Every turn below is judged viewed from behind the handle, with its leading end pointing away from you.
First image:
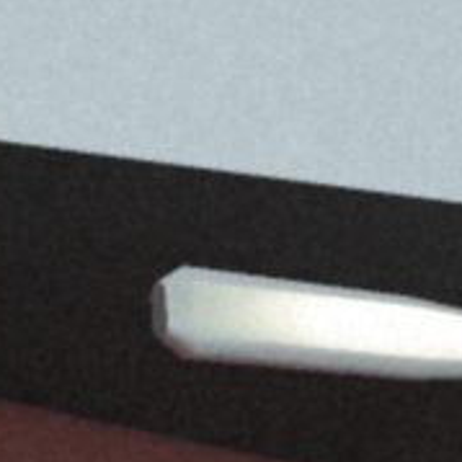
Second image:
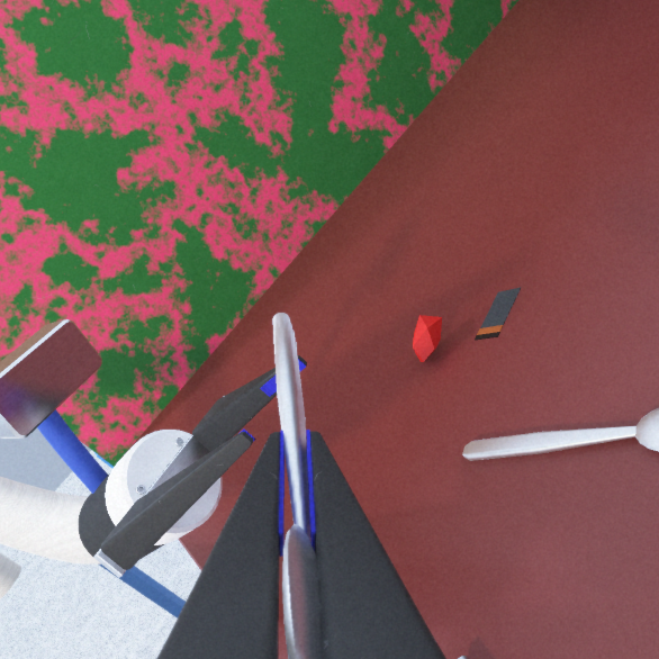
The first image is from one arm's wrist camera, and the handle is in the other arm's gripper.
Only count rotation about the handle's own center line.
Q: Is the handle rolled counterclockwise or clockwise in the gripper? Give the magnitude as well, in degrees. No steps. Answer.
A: counterclockwise, 15°
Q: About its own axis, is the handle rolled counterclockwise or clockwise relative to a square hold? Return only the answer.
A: counterclockwise
